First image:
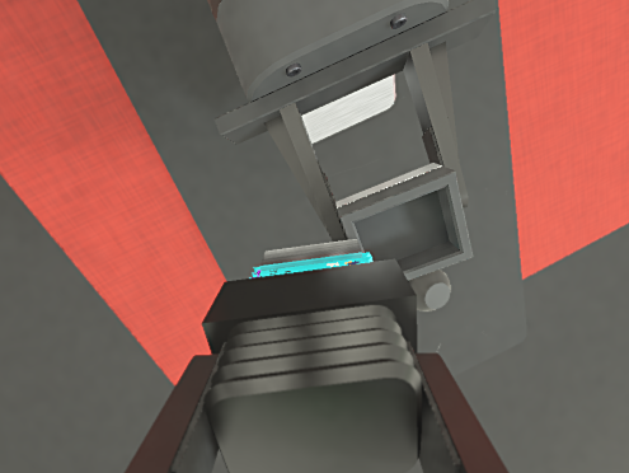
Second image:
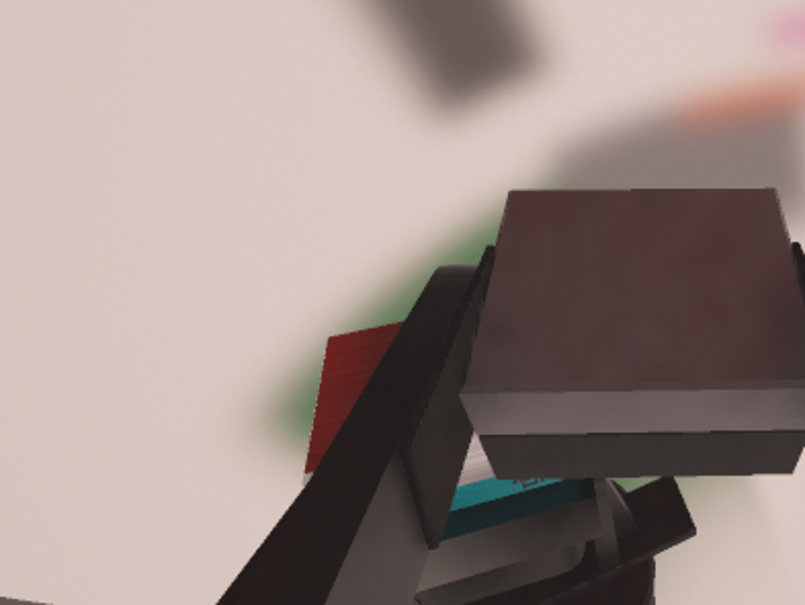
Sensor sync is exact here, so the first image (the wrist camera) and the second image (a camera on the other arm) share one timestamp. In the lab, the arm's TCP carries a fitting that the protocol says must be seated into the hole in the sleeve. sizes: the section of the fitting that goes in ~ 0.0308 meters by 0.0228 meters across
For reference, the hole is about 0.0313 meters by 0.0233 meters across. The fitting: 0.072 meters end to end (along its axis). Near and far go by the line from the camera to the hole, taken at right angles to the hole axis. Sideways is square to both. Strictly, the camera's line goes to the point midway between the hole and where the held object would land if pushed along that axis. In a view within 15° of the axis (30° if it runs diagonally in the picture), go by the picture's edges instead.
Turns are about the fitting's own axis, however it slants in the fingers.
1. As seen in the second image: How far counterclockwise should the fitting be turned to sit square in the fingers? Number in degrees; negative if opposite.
8
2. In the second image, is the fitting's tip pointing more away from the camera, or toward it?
toward
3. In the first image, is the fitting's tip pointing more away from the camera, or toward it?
away
